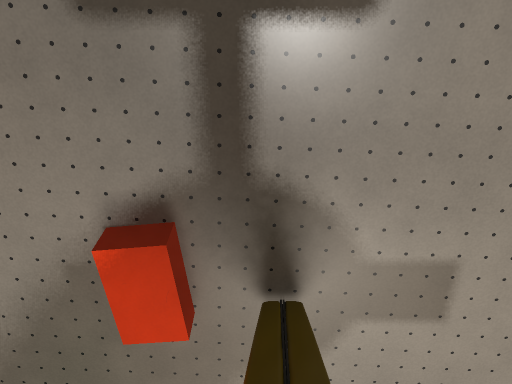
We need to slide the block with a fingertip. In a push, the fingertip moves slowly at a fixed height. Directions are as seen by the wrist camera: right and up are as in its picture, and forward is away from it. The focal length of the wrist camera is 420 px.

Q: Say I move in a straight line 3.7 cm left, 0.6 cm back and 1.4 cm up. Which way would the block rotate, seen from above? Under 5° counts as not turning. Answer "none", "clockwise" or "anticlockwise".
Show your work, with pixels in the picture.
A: The push goes from [282, 308] to [158, 267].
In the picture, it goes mostly left.
The center of mass is at [148, 284].
The push's line passes above the center of mass.
Pushing left, above the center of mass, turns it counterclockwise.
Answer: anticlockwise
